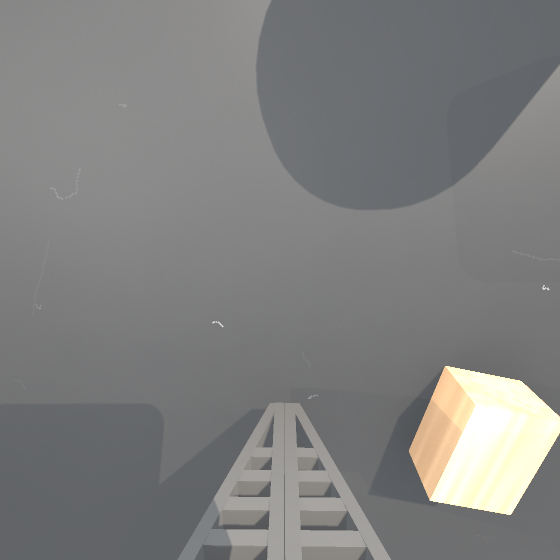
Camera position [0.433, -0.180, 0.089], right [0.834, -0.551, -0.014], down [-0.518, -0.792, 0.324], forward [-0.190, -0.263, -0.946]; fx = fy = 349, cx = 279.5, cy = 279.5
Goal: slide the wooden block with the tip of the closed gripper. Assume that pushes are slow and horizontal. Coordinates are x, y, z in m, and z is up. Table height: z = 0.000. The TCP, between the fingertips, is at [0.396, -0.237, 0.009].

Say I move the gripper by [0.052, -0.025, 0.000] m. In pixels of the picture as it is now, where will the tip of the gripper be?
[497, 395]

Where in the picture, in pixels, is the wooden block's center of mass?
[477, 438]

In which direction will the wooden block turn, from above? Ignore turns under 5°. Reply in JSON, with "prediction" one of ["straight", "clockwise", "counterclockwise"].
{"prediction": "clockwise"}
